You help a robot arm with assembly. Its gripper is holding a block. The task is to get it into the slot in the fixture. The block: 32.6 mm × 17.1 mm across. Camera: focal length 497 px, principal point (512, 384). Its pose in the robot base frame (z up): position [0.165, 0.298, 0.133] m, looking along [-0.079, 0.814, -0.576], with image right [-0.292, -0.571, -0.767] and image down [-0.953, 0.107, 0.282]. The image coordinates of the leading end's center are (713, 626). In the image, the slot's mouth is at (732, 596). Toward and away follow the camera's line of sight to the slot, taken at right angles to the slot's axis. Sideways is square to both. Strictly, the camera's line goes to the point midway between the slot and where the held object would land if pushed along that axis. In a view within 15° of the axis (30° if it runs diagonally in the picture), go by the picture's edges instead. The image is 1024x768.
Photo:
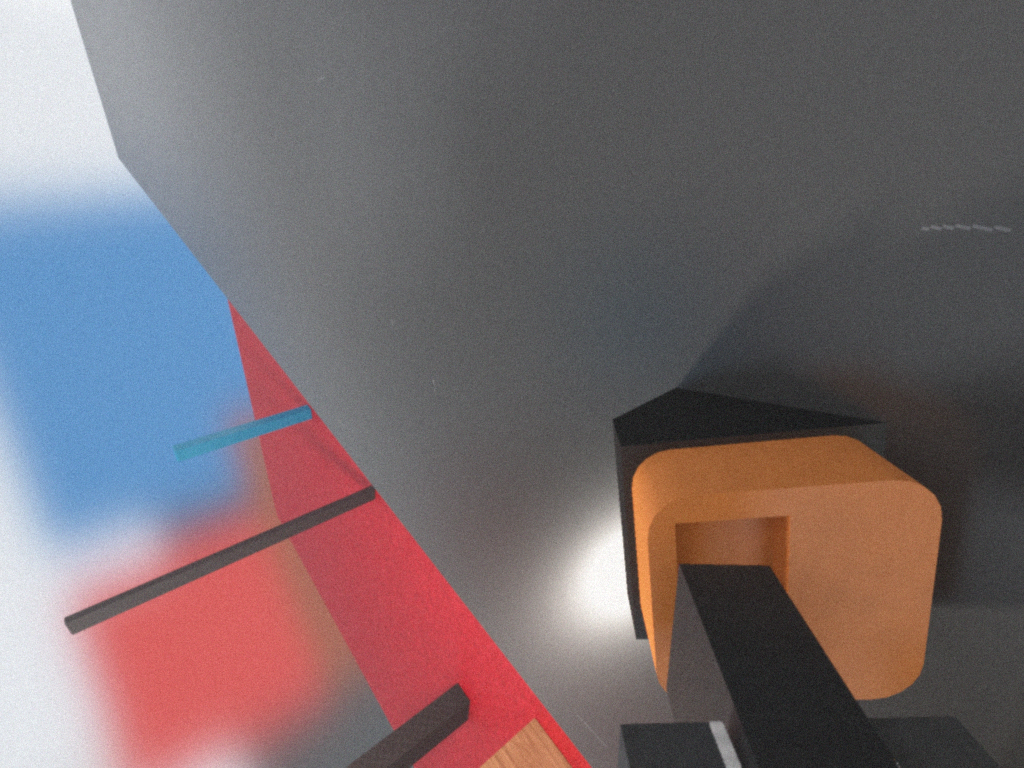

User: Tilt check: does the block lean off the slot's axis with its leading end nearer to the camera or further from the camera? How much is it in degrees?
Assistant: Nearer, 1.9°

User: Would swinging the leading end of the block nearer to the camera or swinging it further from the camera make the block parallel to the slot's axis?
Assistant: Further

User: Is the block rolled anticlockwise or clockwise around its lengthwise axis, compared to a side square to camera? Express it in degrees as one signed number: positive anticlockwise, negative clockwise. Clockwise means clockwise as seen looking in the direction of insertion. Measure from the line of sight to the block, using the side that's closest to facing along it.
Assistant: -23.2

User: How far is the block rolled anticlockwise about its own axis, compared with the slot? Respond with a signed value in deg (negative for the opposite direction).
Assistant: -6.6

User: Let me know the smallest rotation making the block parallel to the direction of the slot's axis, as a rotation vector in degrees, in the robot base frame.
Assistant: [-1, 1, 1]

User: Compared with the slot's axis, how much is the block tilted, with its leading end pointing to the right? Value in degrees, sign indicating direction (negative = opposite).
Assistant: -0.5

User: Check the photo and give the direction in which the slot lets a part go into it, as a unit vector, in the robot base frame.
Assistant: [0.18, 0.70, -0.69]

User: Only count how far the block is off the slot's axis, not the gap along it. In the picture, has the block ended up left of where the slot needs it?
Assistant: Yes

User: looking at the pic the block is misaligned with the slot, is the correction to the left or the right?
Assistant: to the right

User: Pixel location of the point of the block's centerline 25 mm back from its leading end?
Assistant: (764, 750)

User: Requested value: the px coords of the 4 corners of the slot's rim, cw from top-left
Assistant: (674, 523), (790, 515), (786, 663), (681, 667)

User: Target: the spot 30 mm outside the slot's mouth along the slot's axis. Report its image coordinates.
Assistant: (795, 726)

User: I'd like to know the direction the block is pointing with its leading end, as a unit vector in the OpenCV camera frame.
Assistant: [0.06, -0.32, 0.94]

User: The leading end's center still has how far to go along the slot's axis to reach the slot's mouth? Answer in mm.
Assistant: 7.6 mm

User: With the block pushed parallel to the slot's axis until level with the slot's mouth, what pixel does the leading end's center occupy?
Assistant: (703, 600)

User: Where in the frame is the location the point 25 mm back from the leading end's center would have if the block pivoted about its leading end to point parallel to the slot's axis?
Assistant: (761, 746)
